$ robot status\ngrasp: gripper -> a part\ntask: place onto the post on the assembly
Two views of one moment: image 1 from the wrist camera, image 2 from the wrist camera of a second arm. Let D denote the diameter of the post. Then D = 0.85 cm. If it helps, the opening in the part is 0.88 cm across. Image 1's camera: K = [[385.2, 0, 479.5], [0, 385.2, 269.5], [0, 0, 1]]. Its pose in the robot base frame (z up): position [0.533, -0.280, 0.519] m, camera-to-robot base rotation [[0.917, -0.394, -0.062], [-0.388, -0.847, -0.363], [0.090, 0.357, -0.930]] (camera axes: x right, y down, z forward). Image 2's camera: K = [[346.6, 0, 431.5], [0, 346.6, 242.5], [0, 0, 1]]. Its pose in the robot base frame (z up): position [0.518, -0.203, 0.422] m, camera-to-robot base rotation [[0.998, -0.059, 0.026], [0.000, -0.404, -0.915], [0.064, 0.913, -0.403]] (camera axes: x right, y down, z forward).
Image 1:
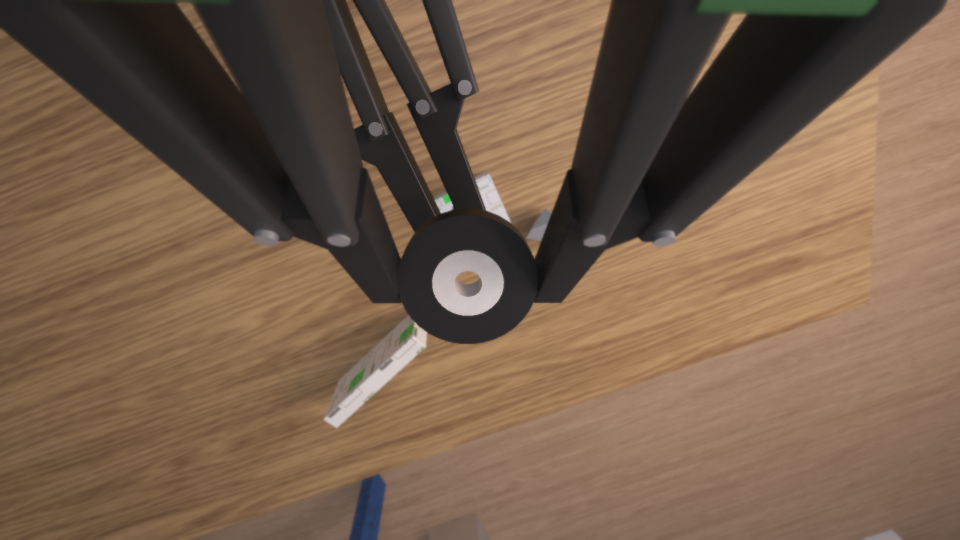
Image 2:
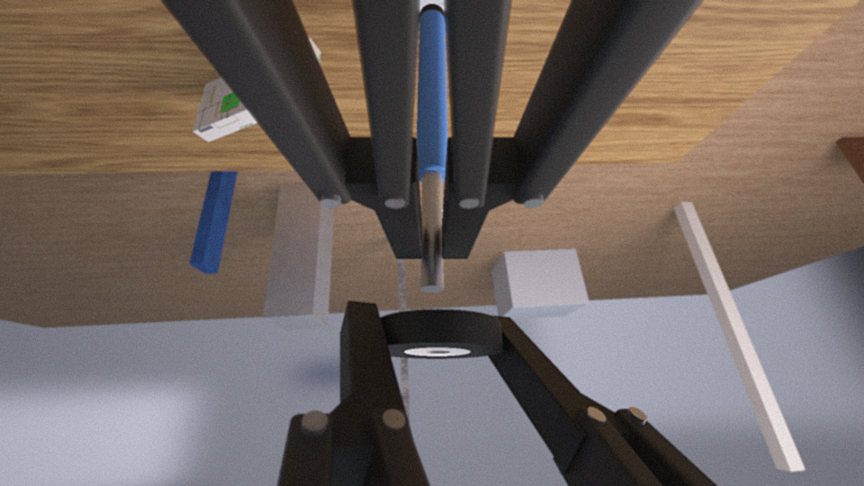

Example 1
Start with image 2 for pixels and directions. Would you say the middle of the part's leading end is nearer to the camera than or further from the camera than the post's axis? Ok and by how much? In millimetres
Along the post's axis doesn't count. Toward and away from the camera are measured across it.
0.4 mm further

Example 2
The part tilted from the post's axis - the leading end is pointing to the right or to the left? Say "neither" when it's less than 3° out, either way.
neither

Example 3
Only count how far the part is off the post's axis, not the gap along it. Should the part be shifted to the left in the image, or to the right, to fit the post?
It should be shifted to the left.

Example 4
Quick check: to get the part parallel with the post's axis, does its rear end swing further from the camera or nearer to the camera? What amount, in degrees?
0°

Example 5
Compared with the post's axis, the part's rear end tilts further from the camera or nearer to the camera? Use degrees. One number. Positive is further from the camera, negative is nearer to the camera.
0
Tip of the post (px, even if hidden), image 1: [463, 260]
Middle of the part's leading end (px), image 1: [468, 272]
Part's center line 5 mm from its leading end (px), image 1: [468, 278]
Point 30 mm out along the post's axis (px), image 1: [461, 296]
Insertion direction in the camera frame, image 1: [-0.03, -0.38, 0.93]
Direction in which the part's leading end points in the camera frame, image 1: [-0.03, -0.38, 0.93]
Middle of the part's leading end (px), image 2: [437, 323]
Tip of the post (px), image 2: [431, 289]
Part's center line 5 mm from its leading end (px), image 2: [437, 337]
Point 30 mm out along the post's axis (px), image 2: [431, 377]
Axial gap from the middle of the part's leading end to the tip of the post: 12.2 mm
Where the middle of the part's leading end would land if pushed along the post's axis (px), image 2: [437, 289]
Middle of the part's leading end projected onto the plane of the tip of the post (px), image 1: [468, 259]

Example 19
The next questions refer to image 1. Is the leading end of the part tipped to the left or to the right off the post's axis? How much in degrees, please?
0°
